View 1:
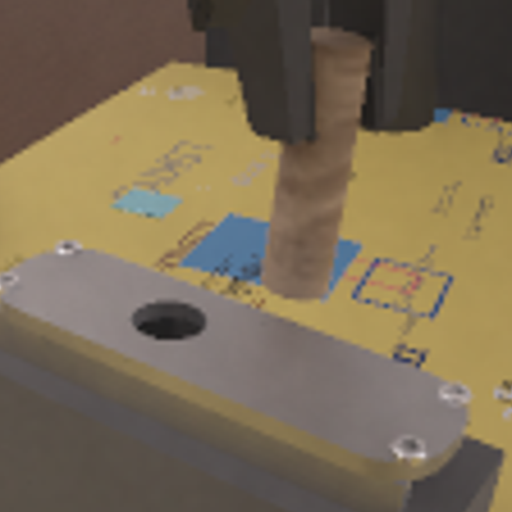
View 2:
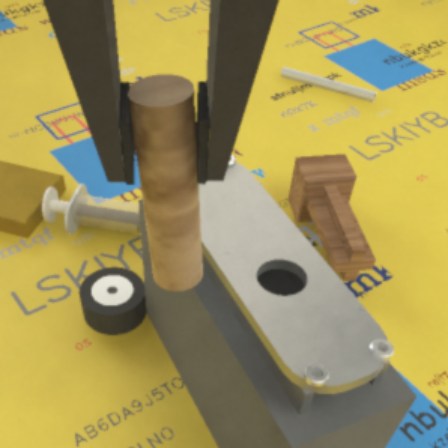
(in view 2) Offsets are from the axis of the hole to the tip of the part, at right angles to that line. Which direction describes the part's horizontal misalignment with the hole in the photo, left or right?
Left
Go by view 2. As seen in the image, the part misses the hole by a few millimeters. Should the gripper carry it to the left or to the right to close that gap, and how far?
To the right, 32.6 mm
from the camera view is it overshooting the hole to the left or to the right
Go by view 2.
to the left
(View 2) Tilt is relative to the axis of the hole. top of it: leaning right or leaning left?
left
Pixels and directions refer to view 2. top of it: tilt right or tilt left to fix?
right
